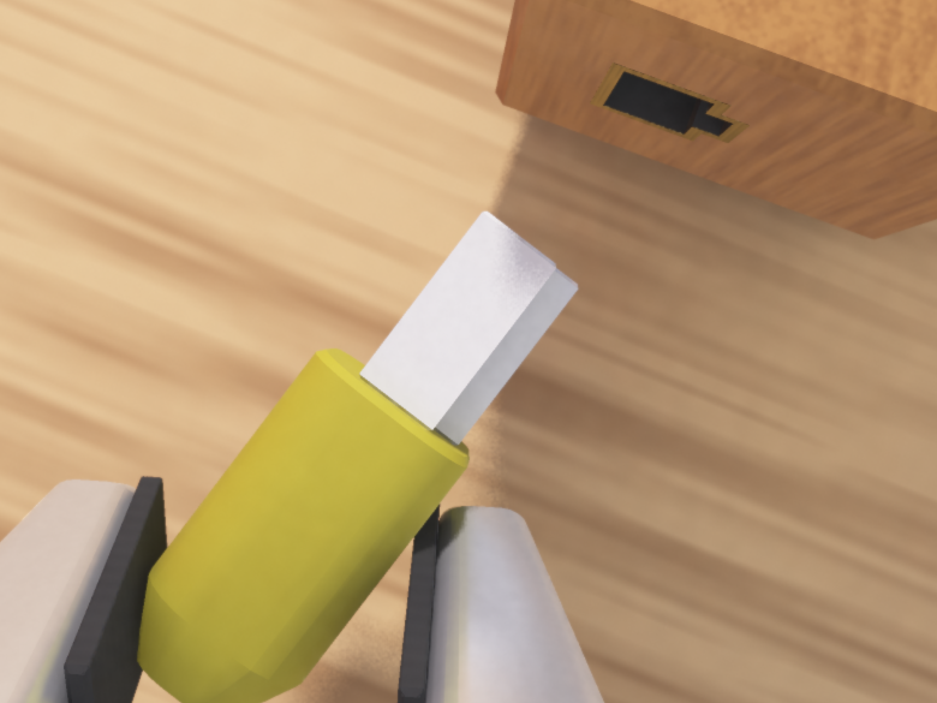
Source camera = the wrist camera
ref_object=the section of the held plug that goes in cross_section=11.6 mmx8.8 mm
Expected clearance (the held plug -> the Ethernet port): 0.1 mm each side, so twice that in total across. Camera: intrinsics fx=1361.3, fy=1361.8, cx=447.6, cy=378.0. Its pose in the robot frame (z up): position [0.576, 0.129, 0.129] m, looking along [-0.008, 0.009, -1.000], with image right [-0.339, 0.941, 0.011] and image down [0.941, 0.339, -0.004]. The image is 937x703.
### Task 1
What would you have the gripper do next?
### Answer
Swing the held plug's back end 18° to the right and 2° toward the viewer, pivoting on its leading end. Move the held plug 6 mm to the right and 1 mm toward the viewer. Then slide it straight in.

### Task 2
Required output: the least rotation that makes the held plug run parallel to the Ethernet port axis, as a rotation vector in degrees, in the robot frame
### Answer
[0, -3, 18]

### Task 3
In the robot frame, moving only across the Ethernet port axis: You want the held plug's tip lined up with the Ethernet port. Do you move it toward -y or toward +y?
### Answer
+y

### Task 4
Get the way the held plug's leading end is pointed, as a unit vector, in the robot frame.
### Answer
[-0.95, 0.30, 0.06]

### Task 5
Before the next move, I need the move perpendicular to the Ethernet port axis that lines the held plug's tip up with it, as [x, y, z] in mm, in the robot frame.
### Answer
[0.0, 6.0, 0.9]

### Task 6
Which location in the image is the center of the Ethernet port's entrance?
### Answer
(655, 104)

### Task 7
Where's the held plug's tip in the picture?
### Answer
(520, 242)

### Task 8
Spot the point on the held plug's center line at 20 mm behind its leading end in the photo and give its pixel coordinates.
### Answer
(360, 453)

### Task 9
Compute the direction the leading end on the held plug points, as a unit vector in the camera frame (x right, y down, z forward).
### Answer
[0.61, -0.79, -0.05]

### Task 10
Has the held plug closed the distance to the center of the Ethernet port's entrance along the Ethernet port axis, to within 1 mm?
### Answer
no

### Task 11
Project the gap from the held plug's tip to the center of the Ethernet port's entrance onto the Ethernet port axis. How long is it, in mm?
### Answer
13 mm

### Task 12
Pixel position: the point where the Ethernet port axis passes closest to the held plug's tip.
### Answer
(596, 269)

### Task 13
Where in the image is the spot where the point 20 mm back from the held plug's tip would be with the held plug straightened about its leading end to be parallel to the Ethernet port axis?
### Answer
(430, 492)

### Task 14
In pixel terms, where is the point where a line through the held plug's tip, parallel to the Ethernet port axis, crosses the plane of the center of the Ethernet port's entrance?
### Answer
(579, 79)

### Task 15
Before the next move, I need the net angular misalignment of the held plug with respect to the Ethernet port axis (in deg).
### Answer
18
